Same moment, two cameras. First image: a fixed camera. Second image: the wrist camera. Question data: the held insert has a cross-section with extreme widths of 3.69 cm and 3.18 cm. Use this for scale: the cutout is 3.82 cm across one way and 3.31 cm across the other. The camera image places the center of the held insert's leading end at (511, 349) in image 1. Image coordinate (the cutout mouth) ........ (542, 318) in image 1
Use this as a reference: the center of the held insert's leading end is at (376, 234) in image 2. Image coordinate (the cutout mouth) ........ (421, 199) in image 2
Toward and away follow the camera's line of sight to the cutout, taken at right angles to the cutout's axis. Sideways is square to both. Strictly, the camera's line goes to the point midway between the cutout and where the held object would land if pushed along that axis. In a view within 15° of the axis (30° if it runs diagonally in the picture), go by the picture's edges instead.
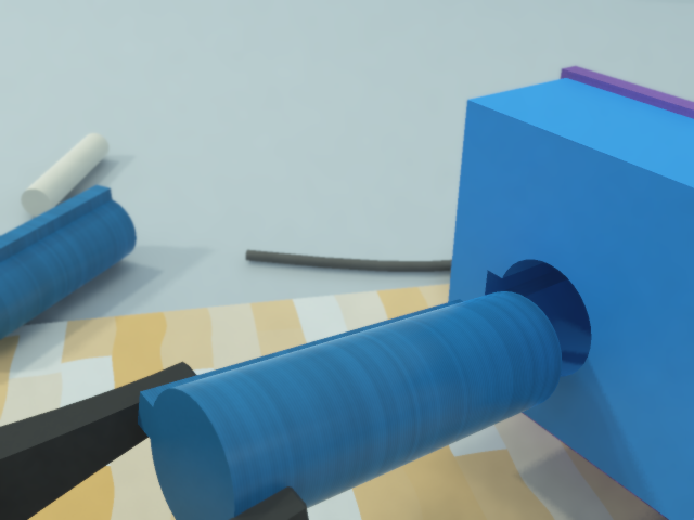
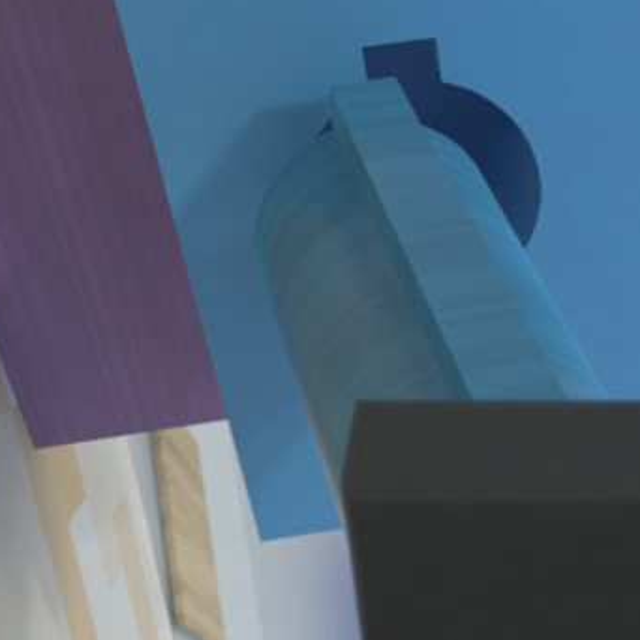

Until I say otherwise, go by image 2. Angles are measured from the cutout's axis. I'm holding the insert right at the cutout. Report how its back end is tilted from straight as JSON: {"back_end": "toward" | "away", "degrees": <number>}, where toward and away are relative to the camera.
{"back_end": "away", "degrees": 4}

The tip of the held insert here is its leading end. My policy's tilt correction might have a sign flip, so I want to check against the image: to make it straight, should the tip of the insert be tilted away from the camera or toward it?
The tip should be tilted away from the camera.

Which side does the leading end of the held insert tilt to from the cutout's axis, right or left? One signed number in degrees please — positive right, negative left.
-8

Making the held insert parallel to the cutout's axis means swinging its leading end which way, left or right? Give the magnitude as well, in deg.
Right, 8 degrees

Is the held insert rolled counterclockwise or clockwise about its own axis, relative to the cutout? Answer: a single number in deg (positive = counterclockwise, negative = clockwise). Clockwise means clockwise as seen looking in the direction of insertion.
-4

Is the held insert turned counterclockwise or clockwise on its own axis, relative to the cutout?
Clockwise

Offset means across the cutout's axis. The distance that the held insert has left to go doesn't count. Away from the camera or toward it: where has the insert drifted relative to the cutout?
Toward it

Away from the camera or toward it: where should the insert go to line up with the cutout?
Away from it
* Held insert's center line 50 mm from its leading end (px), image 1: (373, 400)
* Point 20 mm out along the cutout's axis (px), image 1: (487, 341)
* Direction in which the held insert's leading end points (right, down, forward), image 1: [0.76, -0.17, 0.63]
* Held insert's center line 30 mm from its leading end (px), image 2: (433, 363)
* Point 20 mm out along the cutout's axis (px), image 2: (437, 270)
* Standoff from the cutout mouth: 10 mm
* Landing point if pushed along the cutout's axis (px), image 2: (370, 202)
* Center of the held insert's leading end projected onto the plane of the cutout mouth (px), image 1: (536, 338)

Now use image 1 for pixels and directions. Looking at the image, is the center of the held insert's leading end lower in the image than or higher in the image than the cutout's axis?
Lower

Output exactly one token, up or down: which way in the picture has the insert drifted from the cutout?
down

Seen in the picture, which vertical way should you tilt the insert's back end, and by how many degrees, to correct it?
Down, 3°

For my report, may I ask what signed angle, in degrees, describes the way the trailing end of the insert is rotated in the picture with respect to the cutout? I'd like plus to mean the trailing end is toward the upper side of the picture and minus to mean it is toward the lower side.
+3°

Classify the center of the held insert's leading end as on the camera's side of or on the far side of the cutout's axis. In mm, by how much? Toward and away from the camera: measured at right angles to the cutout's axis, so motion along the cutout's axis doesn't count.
Far side, 5 mm

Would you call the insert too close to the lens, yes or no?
No
